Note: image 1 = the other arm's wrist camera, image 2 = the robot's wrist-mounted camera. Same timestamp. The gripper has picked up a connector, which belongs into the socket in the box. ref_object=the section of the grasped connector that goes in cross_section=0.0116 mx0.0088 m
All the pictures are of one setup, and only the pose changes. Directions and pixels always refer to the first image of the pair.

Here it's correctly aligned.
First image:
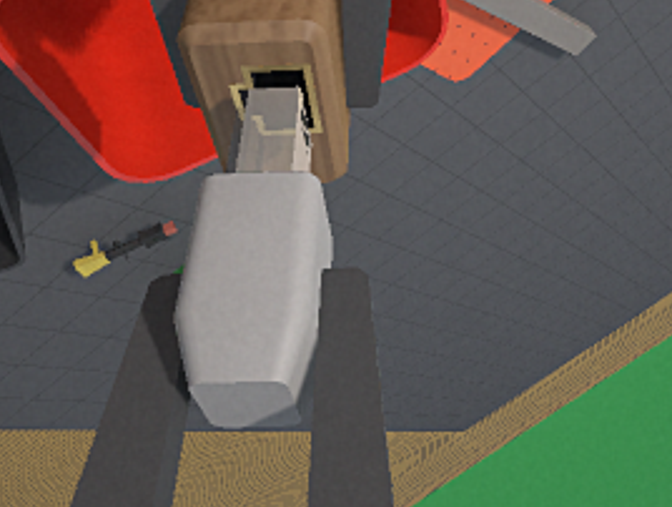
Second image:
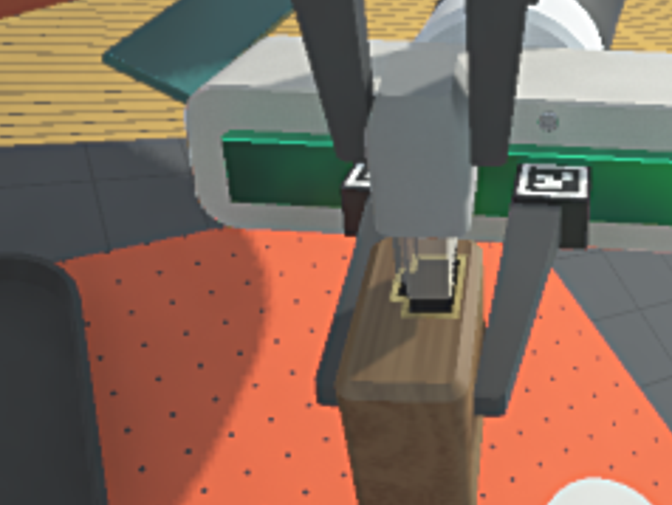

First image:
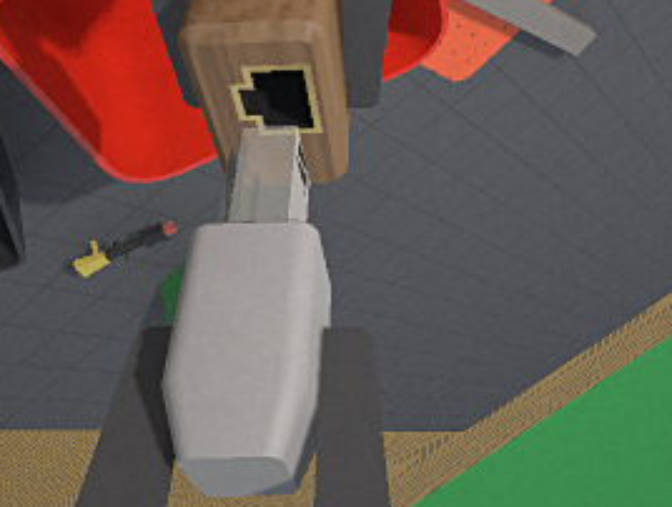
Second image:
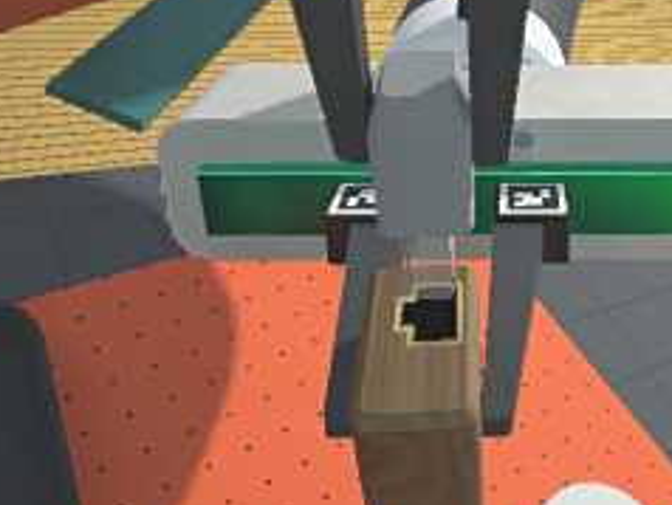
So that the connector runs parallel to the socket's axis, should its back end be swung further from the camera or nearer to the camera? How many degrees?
0.0°

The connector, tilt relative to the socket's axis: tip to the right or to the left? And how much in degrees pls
0.0°

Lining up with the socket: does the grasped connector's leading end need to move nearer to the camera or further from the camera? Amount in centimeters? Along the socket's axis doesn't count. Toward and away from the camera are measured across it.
0.00 cm
